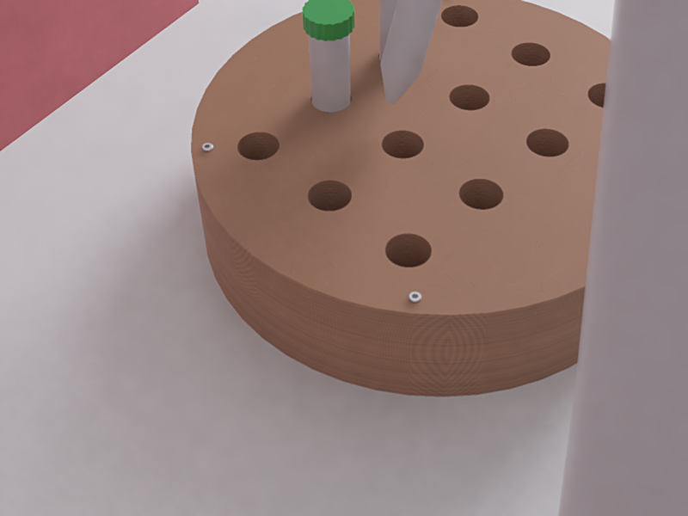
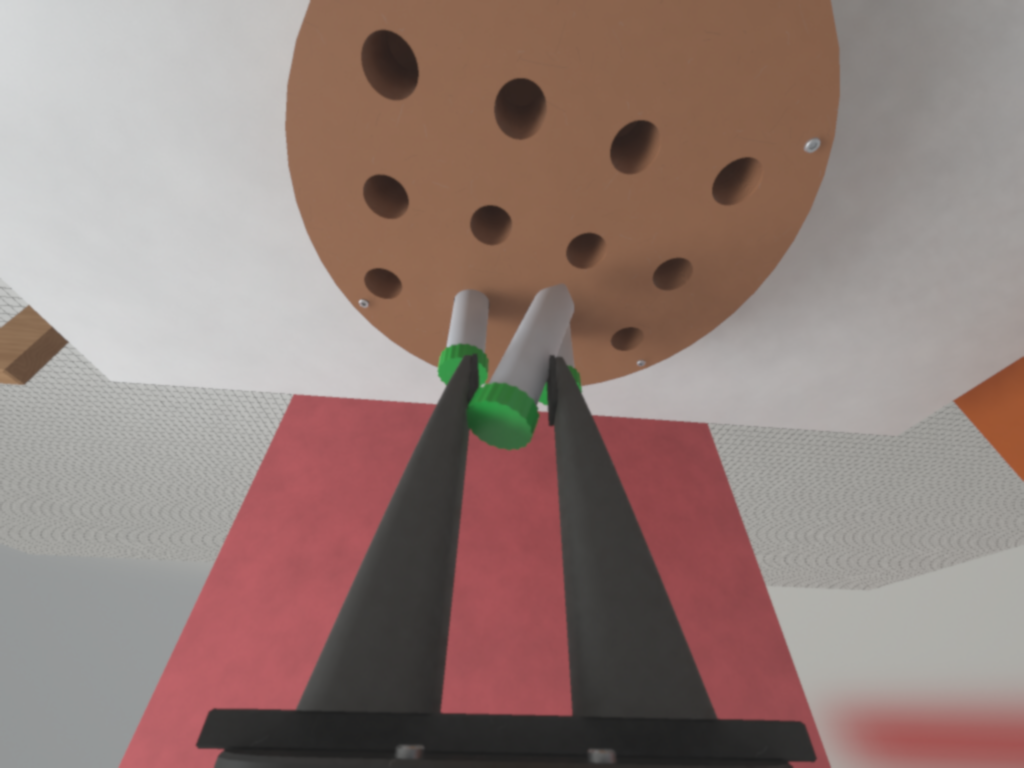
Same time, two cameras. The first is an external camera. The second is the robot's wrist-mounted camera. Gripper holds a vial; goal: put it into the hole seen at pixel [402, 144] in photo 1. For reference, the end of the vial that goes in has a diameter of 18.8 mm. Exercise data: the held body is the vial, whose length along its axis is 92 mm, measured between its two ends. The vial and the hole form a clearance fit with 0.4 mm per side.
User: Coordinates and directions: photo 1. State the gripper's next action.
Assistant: Swing the vial's tail end 13.3° left and 13.0° toward the camera, pivoting on its tip. Move the vial 5.8 mm right and 15.5 mm toward the camera. Then guide it straight in.
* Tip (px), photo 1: (391, 101)
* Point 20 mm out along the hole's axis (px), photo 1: (403, 110)
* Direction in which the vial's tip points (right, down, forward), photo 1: [-0.23, 0.80, 0.56]
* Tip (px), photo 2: (562, 287)
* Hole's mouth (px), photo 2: (586, 251)
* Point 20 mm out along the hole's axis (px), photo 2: (591, 276)
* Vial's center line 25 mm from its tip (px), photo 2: (549, 315)
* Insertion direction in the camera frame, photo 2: [0.02, -0.77, 0.64]
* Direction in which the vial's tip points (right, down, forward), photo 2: [0.31, -0.66, 0.68]
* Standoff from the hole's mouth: 12.3 mm
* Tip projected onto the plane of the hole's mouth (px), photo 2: (560, 272)
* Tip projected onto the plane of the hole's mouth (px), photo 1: (390, 122)
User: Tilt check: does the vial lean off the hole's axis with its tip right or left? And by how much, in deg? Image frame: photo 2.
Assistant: Right, 15.4°
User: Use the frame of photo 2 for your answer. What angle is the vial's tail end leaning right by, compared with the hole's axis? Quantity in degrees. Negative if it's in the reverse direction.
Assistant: -15.4
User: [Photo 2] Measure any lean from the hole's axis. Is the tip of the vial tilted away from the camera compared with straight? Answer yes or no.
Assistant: yes
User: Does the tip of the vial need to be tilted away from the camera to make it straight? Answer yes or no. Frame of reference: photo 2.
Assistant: no
